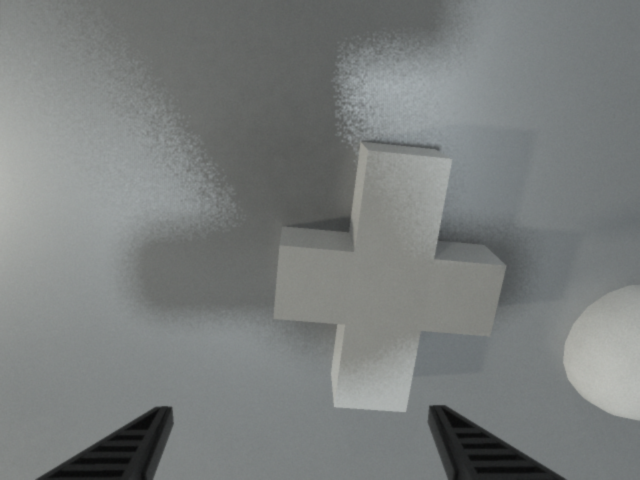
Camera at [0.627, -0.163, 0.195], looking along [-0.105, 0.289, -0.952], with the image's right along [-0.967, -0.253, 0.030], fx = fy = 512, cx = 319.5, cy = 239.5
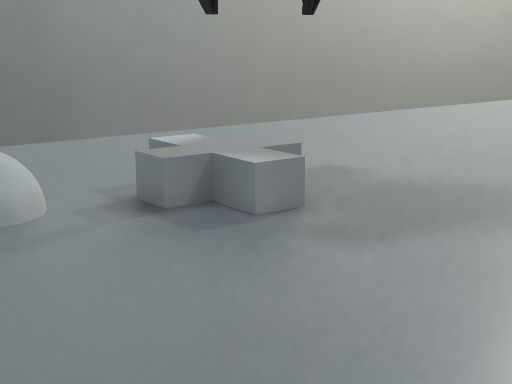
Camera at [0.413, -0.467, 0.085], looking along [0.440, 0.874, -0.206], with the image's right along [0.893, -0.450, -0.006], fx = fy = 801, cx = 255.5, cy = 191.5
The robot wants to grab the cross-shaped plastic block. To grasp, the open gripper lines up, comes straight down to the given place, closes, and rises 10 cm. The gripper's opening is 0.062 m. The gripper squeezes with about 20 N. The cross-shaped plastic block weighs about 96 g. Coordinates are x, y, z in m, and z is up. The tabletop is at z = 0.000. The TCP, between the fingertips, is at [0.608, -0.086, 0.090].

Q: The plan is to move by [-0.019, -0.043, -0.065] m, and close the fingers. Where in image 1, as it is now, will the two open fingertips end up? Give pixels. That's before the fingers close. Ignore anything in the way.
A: [296, 203] and [475, 204]

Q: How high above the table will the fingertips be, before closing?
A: 0.025 m

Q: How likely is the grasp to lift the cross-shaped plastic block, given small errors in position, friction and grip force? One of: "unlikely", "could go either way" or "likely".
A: could go either way

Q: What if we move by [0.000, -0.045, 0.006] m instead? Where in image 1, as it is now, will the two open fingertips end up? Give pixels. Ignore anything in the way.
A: [203, 250] and [503, 252]

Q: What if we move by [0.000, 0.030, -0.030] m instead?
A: [180, 431] and [376, 430]

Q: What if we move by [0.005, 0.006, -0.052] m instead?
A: [194, 330] and [375, 330]

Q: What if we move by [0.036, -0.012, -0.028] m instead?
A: [74, 291] and [297, 291]
